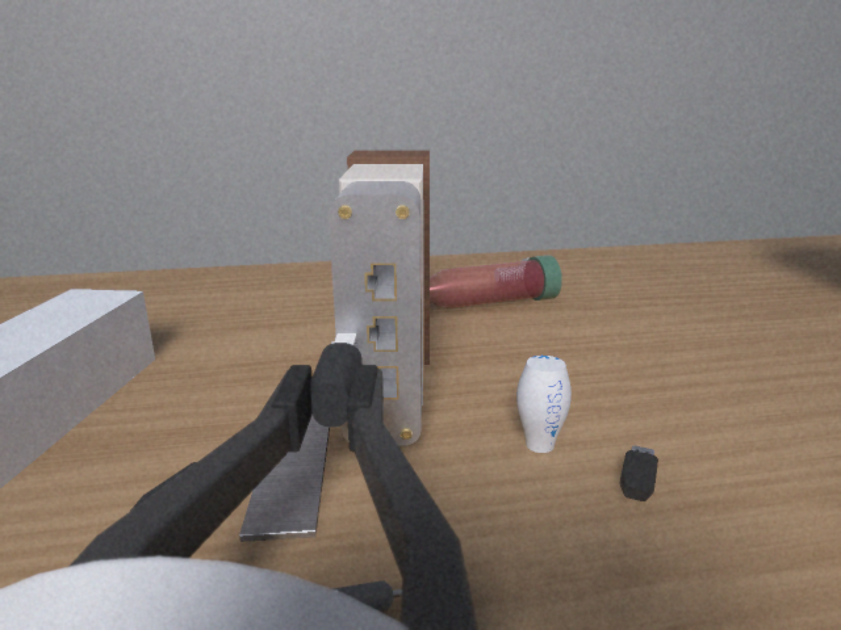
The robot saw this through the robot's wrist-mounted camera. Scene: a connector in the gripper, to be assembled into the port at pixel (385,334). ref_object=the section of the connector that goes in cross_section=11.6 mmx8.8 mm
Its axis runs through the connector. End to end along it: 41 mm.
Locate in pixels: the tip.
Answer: (347, 348)
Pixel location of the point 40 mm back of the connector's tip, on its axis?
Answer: (330, 404)
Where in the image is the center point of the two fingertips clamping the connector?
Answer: (335, 387)
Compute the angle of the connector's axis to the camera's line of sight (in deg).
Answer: 25°
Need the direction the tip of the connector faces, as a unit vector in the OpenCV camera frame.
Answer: [0.00, -0.35, 0.94]
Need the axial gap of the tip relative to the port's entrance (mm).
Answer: 0.2 mm
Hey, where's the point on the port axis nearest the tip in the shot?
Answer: (385, 334)
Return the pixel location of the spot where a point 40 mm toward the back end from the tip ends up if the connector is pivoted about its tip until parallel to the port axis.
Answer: (330, 404)
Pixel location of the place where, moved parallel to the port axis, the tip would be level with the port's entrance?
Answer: (347, 347)
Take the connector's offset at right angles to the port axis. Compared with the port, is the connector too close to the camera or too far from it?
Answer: Too far
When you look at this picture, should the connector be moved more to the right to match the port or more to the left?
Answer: right
